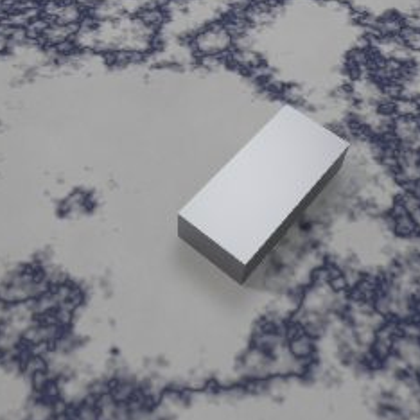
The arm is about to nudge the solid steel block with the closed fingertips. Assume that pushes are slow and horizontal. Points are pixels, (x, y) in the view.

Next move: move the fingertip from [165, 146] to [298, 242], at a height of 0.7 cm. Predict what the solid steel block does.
It slides, and turns counterclockwise by about 60° (seen from above).
